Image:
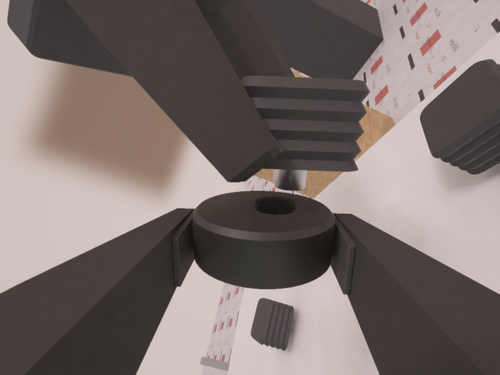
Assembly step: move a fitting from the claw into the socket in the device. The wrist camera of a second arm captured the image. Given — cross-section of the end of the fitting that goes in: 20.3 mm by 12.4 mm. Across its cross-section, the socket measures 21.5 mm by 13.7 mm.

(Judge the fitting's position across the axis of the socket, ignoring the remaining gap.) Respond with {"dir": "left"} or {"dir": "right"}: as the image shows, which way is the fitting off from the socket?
{"dir": "right"}
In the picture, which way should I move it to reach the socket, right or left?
left
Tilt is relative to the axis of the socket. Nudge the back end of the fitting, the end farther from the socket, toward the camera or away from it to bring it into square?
Away from it
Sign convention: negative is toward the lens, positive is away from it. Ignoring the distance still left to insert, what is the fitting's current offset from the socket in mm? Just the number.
11.1
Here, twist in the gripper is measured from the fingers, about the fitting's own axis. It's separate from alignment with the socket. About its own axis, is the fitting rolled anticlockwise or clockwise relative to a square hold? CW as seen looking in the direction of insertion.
anticlockwise
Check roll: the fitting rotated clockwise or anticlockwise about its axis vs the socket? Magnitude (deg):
anticlockwise, 6°
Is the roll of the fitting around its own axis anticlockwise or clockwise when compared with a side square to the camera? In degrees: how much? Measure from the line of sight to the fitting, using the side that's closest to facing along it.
anticlockwise, 9°
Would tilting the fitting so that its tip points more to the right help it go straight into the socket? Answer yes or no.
yes
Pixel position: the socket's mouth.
(275, 204)
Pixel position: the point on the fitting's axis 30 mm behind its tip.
(294, 109)
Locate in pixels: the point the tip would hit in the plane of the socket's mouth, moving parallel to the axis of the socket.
(287, 197)
